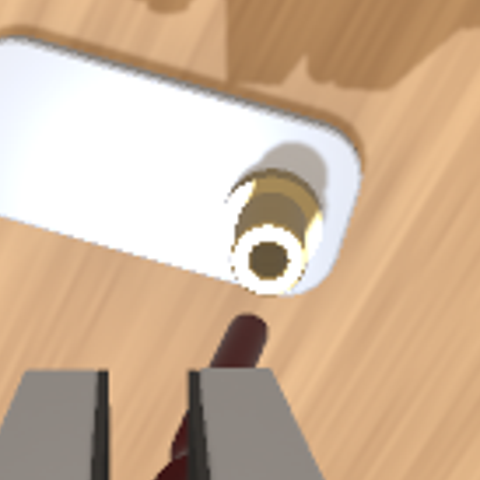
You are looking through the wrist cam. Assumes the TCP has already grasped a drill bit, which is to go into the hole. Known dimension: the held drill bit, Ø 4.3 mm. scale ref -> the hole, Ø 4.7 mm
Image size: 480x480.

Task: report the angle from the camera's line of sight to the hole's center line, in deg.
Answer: 18.1°

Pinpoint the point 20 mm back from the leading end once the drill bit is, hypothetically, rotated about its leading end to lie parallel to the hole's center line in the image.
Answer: [240, 409]

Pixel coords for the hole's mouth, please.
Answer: [268, 260]

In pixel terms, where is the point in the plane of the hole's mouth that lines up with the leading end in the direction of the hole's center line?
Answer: [258, 242]

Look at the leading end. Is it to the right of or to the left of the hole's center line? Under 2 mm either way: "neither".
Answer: neither

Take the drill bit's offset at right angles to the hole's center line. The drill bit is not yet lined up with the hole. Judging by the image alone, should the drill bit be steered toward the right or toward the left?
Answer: Toward the right

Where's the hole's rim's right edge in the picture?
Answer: [286, 262]

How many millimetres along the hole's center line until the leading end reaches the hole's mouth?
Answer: 30.7 mm

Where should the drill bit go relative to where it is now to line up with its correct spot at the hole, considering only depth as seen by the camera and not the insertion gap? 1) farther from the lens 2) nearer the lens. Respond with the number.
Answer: 1

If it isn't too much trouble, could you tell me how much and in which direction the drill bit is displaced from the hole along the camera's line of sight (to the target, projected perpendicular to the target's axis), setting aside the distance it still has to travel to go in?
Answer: 2.2 mm toward the camera

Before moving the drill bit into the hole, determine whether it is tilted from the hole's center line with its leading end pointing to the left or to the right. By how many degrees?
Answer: right, 7.3°

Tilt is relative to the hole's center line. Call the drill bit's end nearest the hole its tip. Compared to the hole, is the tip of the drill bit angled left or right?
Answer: Right.

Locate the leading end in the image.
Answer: [249, 330]

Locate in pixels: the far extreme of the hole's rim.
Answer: [266, 278]
